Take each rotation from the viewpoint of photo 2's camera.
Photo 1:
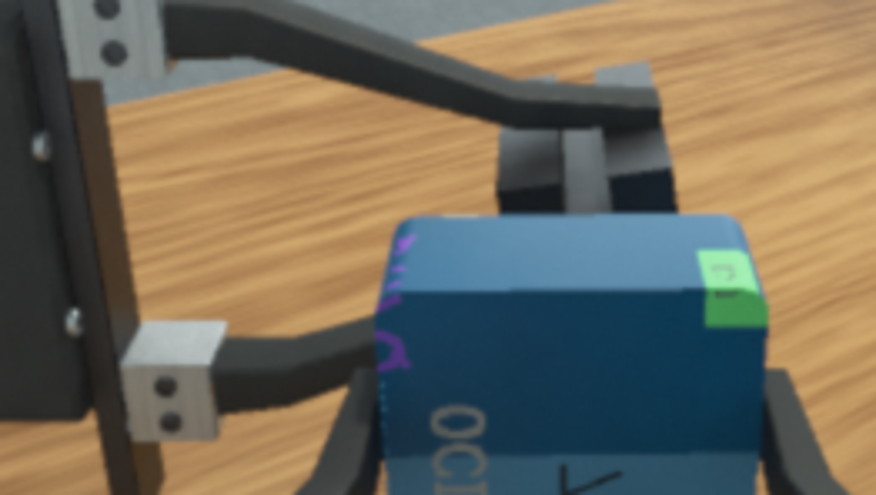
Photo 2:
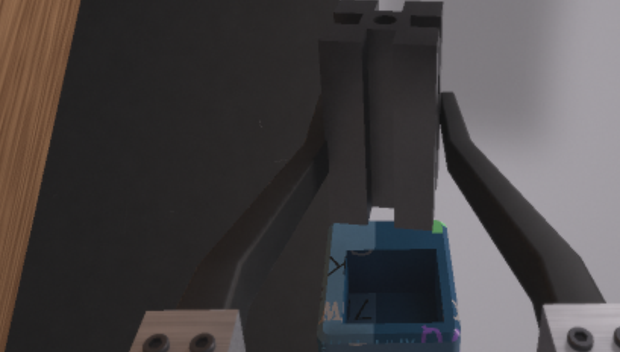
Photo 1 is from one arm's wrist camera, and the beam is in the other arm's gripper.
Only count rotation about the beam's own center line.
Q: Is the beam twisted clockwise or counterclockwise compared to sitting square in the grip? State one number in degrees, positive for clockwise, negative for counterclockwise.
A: +8
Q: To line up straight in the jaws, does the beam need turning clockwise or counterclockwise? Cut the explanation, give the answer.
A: counterclockwise
